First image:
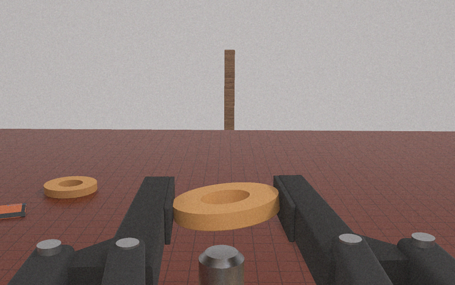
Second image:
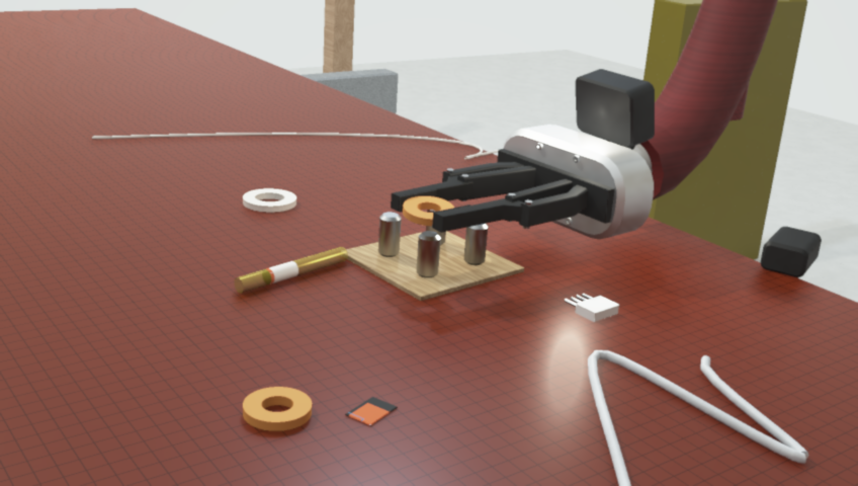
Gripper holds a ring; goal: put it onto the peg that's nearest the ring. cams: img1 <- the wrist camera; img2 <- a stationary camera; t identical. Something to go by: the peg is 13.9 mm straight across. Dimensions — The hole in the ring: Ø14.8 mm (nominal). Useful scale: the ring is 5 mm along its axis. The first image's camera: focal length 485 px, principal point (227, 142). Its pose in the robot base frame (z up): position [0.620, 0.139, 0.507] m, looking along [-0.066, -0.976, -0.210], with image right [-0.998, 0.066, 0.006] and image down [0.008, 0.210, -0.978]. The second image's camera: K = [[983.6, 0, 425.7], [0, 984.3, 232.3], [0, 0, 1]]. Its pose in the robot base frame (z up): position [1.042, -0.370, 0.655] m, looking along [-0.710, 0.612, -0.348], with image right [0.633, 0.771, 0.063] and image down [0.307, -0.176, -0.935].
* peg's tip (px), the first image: (221, 251)
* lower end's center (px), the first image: (226, 212)
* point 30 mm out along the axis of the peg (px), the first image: (221, 155)
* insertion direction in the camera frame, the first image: [-0.01, 0.98, 0.21]
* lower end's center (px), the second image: (428, 214)
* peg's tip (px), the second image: (429, 233)
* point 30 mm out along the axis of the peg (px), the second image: (433, 187)
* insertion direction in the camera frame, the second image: [-0.06, 0.94, 0.35]
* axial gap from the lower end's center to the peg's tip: 0.0122 m
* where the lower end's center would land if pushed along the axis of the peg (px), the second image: (427, 233)
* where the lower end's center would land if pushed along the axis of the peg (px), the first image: (226, 250)
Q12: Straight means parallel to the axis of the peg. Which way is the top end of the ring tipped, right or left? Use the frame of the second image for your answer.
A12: It's tipped right.
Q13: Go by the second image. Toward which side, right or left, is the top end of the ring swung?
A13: right
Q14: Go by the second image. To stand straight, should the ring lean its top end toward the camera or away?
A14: away
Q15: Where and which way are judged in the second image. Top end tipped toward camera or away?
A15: toward
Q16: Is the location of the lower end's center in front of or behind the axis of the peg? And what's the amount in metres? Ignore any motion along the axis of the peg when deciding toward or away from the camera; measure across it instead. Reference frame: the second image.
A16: 0.0007 m behind
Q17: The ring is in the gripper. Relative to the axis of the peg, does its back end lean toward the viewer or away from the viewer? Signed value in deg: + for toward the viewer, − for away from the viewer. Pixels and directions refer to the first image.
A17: -2
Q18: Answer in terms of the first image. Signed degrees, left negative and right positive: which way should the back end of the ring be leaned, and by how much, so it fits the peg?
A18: +6°
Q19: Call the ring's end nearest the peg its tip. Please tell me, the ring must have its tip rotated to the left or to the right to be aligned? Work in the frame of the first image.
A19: To the left.
